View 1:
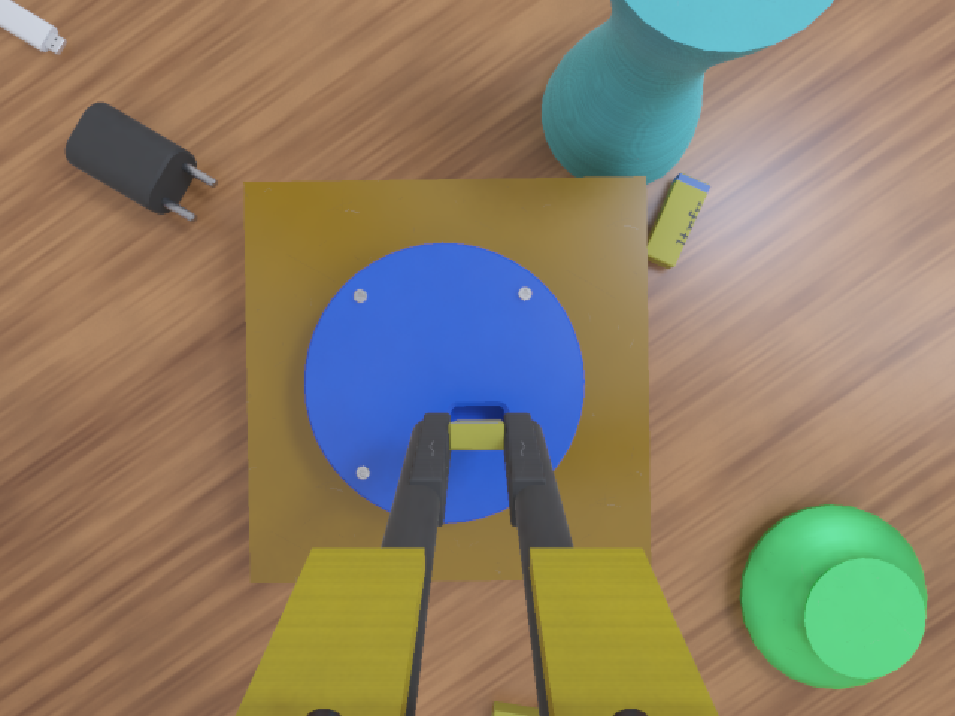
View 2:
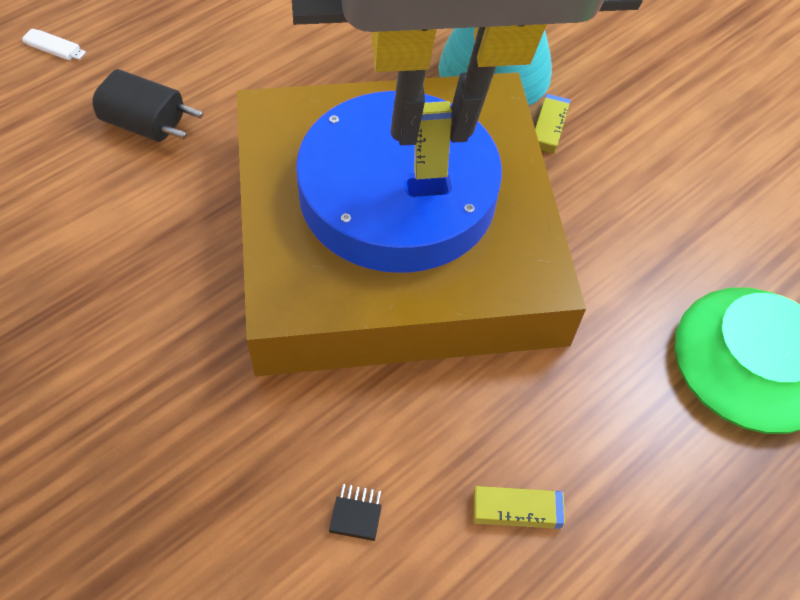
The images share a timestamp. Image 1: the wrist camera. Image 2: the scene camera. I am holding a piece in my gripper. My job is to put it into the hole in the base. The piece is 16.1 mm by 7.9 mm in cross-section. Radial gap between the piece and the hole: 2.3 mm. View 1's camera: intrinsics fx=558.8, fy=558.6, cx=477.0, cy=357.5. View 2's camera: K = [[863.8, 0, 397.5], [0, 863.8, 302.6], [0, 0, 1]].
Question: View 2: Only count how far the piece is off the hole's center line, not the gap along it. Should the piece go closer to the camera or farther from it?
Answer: Farther
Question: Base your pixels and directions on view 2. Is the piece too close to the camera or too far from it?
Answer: Too close
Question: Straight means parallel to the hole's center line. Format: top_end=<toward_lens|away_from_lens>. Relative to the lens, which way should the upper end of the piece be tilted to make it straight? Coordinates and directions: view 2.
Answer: top_end=toward_lens
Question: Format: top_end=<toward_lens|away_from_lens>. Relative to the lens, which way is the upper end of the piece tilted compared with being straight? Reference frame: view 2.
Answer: top_end=away_from_lens
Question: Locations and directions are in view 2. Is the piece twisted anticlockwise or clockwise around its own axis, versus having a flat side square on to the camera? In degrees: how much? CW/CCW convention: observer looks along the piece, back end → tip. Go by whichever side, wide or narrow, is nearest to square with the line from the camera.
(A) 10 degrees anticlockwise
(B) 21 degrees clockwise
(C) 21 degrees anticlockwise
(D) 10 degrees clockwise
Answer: A
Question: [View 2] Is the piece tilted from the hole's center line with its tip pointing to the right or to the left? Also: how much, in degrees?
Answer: right, 2 degrees
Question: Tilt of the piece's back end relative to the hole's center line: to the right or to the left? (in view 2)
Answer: left
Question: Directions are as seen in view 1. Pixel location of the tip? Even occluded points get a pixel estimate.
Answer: (479, 430)
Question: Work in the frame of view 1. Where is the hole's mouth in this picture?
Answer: (477, 422)
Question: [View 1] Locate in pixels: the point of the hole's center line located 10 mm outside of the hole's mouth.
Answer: (477, 426)
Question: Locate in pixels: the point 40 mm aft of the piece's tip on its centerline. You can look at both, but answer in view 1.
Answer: (476, 436)
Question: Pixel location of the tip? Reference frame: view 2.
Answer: (430, 173)
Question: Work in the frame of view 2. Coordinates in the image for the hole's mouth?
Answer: (427, 184)
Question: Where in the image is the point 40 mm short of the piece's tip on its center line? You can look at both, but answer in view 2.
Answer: (433, 111)
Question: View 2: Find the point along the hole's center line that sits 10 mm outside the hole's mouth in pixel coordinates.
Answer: (429, 171)
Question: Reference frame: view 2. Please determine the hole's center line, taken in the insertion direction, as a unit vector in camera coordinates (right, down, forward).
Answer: [-0.04, 0.53, 0.85]
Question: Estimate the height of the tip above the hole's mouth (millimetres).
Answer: 10.1 mm
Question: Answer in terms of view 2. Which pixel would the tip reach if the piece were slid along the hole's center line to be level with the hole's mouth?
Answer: (429, 186)
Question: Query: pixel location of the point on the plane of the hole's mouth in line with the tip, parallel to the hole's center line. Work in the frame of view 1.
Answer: (479, 427)
